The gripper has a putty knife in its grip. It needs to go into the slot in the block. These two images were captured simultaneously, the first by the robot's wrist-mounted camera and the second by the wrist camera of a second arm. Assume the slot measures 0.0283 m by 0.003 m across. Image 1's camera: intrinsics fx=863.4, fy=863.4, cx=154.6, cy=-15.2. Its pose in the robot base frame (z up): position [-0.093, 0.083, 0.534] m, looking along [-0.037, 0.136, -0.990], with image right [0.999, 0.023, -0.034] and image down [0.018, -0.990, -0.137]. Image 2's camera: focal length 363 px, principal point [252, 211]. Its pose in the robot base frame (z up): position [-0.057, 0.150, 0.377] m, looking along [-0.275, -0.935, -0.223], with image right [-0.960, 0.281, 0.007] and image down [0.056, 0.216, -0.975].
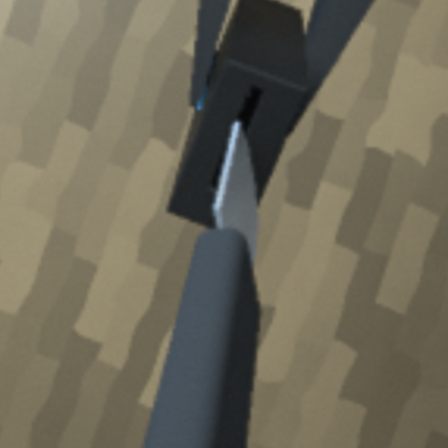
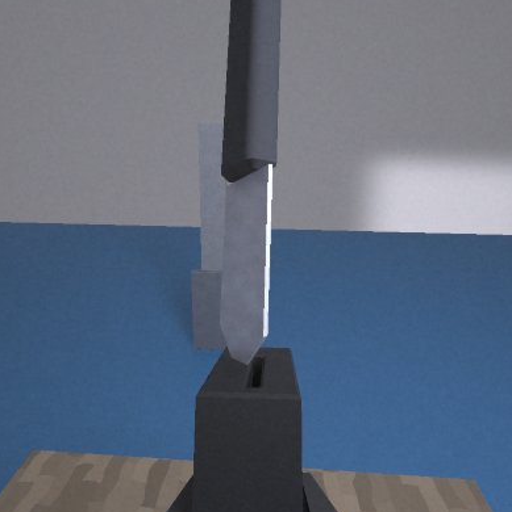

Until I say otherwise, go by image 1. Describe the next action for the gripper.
Twist the putty knife 31 degrees clockwise, as seen from its back end. Move the putty knife 4 mm left and 4 mm closer to the camera. Then guide it straight in.
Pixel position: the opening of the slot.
[236, 141]
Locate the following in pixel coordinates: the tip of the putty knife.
[249, 160]
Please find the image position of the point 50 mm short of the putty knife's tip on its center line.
[229, 274]
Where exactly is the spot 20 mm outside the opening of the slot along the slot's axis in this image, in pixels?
[232, 176]
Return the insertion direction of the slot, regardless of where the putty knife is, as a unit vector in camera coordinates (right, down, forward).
[0.15, -0.22, 0.96]
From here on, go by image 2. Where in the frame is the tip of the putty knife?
[239, 360]
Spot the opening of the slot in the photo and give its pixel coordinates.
[255, 368]
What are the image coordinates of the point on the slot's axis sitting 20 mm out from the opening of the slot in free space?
[256, 286]
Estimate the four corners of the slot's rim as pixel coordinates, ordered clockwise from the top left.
[253, 354], [263, 355], [259, 387], [245, 386]
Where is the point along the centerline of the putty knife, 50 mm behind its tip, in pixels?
[247, 174]
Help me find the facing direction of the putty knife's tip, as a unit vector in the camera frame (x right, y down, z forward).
[-0.04, 0.98, -0.18]
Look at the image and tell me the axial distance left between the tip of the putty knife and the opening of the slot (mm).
1 mm
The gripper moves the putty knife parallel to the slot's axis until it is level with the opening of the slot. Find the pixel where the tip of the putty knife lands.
[239, 364]
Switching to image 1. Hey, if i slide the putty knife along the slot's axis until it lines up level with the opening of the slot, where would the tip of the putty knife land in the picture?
[249, 158]
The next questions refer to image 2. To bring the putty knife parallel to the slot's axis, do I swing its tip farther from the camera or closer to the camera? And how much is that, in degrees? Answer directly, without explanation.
farther, 2 degrees
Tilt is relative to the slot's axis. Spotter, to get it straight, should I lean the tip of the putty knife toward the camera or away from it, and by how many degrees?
Away from the camera, 2°
